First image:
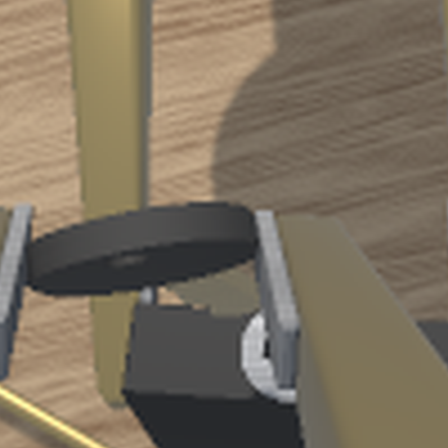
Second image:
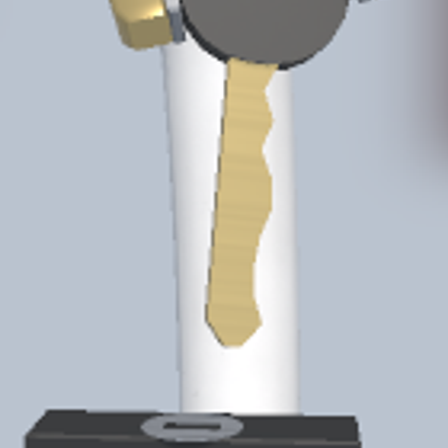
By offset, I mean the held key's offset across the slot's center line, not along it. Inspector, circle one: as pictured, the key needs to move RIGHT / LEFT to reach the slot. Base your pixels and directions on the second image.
Left
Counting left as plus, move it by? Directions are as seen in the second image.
4.8 mm
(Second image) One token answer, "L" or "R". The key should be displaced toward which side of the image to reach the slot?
L
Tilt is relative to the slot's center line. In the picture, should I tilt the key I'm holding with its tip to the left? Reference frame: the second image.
No
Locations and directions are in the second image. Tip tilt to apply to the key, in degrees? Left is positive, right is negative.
-5.0°
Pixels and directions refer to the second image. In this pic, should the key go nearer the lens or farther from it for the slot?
Farther
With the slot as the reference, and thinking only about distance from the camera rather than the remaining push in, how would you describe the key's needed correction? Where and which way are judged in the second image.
Further from the camera
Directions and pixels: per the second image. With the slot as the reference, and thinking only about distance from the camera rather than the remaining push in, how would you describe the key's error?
Closer to the camera than the target
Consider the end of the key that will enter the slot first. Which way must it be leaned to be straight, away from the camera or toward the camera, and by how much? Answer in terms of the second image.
Away from the camera, 13.9°
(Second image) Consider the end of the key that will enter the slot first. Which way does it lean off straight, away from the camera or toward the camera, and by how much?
Toward the camera, 13.9°
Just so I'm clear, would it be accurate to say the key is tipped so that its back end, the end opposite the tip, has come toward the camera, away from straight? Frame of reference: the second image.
No
